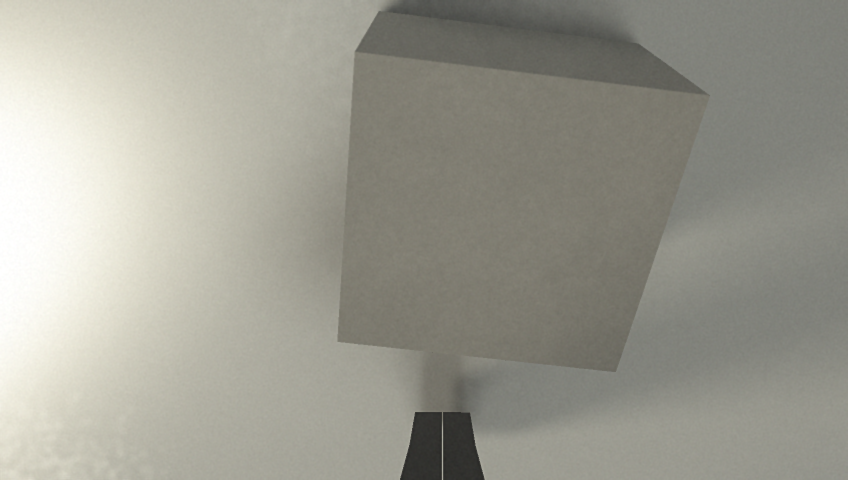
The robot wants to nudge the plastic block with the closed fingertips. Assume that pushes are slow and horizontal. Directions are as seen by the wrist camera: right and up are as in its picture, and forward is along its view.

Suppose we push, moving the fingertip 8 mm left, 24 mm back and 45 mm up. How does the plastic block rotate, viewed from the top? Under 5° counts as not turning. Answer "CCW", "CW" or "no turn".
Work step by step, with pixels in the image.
The push goes from (442, 437) to (394, 203).
In the image, it goes mostly up.
The center of mass is at (494, 186). Projected to the push's height, it's at (489, 162).
The push's line passes left of the center of mass.
Pushing up, left of the center of mass, turns it clockwise.
Answer: CW
